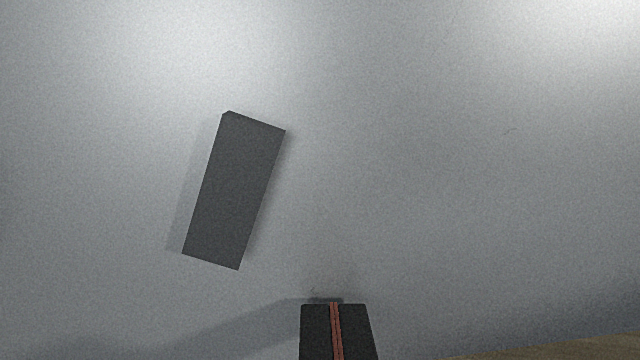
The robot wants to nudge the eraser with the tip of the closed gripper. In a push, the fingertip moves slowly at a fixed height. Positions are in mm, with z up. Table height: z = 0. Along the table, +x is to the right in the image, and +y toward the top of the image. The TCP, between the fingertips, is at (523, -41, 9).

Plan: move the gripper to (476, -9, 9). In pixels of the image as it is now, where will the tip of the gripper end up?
(220, 249)

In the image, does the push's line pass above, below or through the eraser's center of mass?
Below it

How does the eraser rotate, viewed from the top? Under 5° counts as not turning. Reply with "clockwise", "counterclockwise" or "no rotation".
clockwise
